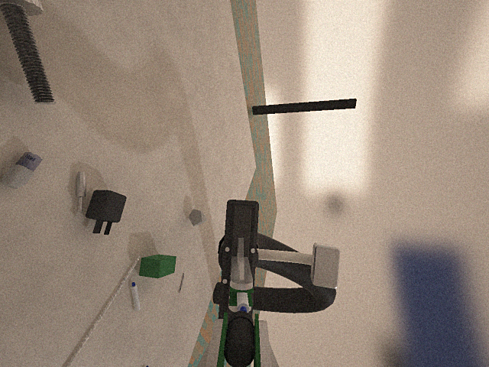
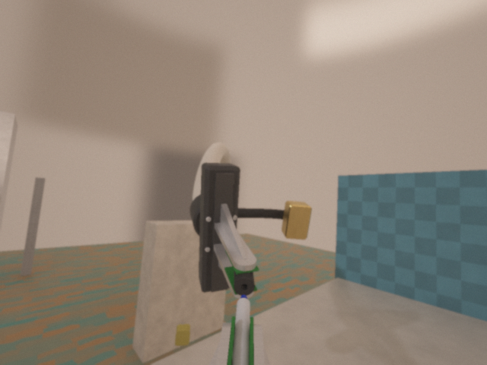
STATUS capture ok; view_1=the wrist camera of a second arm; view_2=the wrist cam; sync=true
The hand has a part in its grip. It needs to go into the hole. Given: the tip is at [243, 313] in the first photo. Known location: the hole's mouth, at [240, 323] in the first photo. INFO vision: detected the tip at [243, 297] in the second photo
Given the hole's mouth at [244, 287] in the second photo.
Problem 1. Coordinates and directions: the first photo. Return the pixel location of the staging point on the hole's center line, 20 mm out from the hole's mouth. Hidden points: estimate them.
[241, 305]

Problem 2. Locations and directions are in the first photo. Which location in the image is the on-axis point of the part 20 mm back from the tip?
[242, 299]

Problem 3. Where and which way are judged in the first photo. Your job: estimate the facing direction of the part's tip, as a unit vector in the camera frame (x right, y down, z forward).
[0.07, -0.09, -0.99]

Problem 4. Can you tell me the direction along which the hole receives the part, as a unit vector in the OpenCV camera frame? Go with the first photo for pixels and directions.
[0.01, -0.03, -1.00]

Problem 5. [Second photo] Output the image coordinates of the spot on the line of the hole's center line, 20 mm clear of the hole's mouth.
[245, 309]

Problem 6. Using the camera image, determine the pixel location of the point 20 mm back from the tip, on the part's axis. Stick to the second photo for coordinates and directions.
[242, 325]

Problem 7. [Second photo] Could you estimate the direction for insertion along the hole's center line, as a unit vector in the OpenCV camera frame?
[-0.05, -0.19, 0.98]

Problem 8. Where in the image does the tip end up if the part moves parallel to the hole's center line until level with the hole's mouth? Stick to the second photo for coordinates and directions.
[243, 285]

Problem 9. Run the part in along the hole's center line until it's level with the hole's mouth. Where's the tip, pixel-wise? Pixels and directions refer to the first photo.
[243, 325]

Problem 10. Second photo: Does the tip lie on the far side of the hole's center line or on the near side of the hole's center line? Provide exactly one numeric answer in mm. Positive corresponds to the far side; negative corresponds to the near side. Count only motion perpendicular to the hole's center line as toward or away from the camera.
-1.5

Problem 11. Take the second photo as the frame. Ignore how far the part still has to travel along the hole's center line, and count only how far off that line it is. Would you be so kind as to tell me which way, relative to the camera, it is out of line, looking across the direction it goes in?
Toward the camera

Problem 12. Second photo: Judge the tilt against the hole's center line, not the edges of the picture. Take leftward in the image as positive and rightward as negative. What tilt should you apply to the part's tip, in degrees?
4°

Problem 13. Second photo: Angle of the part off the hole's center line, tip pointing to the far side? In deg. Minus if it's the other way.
-3

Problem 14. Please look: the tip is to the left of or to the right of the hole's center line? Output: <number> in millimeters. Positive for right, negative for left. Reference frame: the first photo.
1.4

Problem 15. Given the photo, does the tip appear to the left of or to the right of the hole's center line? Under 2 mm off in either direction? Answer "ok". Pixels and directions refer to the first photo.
ok
